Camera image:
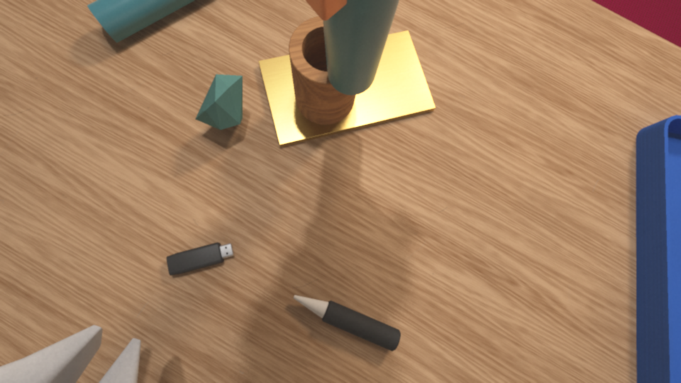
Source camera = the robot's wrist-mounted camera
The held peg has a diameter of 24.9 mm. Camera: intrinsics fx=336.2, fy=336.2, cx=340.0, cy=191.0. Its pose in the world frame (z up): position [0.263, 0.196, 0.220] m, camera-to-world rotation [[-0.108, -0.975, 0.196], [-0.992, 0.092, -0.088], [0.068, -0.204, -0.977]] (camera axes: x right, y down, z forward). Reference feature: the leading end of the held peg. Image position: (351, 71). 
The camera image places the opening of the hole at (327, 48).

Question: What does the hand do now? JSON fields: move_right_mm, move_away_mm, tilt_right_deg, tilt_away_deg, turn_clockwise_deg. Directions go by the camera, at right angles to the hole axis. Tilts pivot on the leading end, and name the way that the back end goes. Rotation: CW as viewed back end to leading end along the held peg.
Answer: {"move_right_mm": -13.9, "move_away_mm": 14.4, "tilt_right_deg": 2, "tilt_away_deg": 12, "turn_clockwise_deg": 0}
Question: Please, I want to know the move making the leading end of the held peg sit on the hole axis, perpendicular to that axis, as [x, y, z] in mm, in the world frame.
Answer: [17.0, 10.7, 0.0]
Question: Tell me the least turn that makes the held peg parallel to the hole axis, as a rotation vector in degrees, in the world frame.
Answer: [5, 11, 0]
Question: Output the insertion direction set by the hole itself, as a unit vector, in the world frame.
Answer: [0.00, 0.00, -1.00]
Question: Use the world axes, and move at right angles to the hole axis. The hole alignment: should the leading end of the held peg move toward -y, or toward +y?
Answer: +y
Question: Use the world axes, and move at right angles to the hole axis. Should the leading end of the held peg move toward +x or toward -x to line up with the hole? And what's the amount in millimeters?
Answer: 17 mm +x
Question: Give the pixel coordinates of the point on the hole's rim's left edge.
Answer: (302, 45)
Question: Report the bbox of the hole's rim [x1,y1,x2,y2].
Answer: [301, 26, 352, 71]
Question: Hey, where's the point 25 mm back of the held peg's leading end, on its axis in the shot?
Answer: (353, 50)
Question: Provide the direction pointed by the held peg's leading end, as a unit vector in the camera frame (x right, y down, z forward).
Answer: [-0.01, 0.01, 1.00]
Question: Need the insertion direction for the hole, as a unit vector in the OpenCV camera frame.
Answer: [-0.07, 0.20, 0.98]
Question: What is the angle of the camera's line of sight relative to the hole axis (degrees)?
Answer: 35
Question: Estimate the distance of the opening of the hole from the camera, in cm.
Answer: 19.6 cm
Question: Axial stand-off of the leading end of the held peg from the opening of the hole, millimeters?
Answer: 5 mm
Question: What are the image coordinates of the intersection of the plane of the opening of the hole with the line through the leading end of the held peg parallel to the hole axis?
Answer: (350, 76)
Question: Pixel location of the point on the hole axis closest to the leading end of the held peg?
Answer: (327, 43)
